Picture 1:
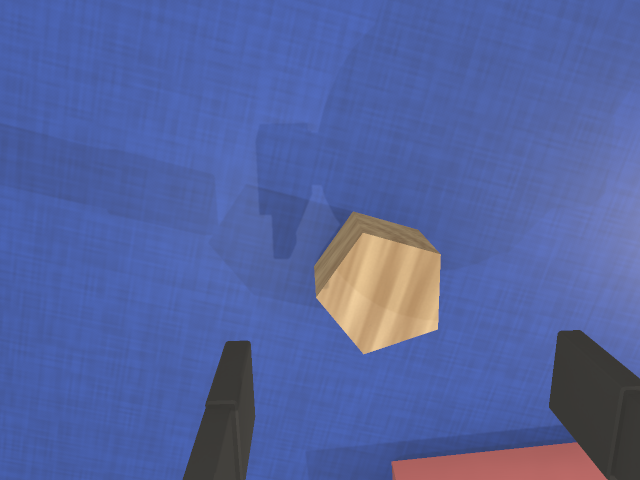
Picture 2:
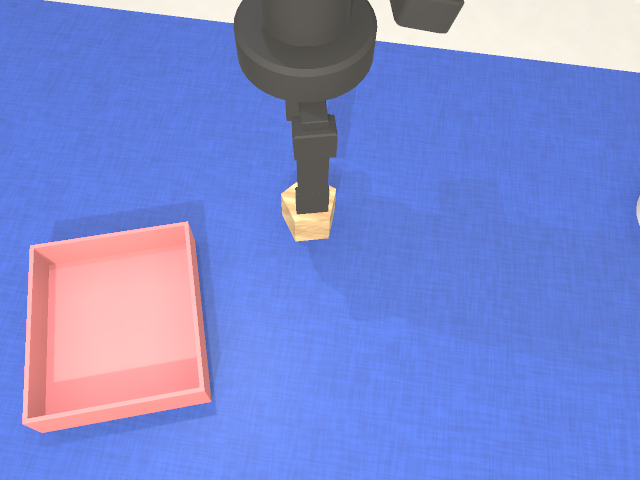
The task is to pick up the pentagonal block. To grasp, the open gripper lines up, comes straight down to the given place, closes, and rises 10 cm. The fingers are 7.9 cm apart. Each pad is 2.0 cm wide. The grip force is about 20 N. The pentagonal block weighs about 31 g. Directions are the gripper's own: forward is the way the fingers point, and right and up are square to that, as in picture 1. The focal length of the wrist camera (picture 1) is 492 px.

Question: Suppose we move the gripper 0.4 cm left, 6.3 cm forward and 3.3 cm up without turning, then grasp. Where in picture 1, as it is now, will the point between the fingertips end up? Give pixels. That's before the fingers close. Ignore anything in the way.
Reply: [362, 204]

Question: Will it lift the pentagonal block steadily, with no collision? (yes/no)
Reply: no
